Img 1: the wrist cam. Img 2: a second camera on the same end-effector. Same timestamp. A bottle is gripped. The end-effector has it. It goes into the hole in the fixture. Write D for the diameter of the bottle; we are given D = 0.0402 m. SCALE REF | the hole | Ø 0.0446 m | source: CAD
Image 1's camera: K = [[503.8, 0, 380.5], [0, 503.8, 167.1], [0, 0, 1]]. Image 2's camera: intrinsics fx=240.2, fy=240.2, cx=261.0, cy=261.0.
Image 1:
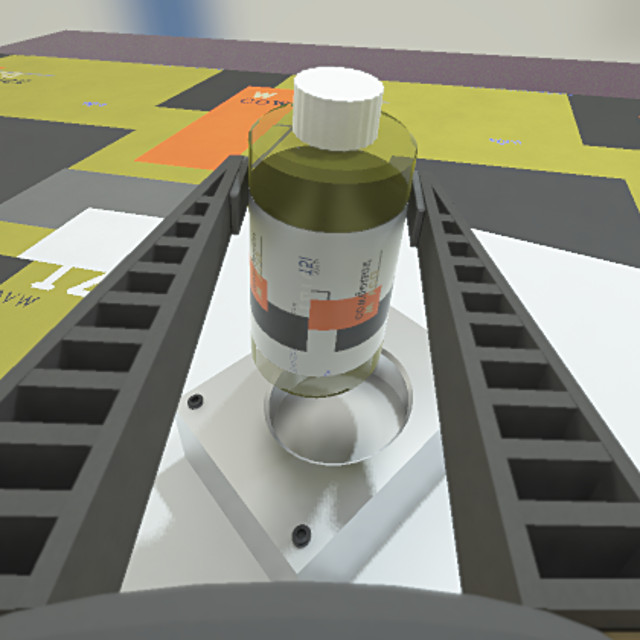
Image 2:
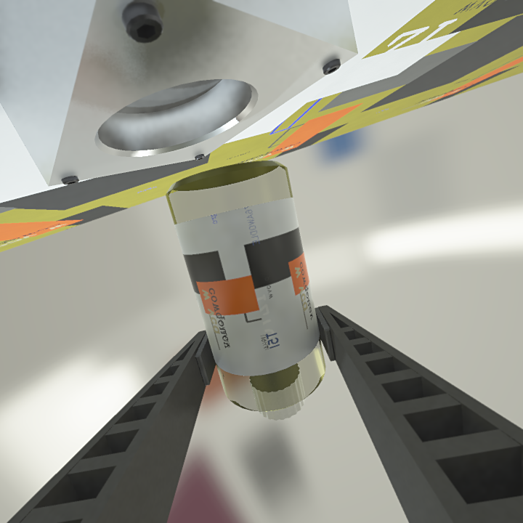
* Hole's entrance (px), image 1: (339, 393)
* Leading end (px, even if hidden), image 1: (317, 343)
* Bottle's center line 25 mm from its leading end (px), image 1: (322, 284)
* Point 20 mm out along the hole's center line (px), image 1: (337, 347)
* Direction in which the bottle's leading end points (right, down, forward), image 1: [-0.12, 0.85, 0.51]
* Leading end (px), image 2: (226, 177)
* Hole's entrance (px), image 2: (182, 126)
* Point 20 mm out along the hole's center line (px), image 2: (209, 192)
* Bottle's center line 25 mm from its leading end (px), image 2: (244, 250)
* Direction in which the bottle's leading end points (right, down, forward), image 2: [-0.22, -0.95, -0.20]
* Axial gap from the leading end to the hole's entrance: 17 mm
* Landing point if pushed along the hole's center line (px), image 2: (205, 122)
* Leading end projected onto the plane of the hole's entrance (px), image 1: (320, 382)

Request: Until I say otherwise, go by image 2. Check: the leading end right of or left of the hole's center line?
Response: Right

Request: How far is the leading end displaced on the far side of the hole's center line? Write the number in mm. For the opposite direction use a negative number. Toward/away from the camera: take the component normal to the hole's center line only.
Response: 3

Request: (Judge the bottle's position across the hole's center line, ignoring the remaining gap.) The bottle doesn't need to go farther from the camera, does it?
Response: No, it doesn't.

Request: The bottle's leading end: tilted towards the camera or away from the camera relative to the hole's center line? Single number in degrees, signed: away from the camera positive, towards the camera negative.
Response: 4

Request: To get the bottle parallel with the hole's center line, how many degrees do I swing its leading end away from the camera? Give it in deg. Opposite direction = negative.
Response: -4

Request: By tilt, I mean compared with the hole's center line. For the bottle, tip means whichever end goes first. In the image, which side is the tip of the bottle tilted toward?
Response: Right

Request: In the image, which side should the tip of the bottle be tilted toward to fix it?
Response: Left

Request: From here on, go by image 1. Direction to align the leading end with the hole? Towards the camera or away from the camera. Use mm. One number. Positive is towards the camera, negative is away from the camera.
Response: 5
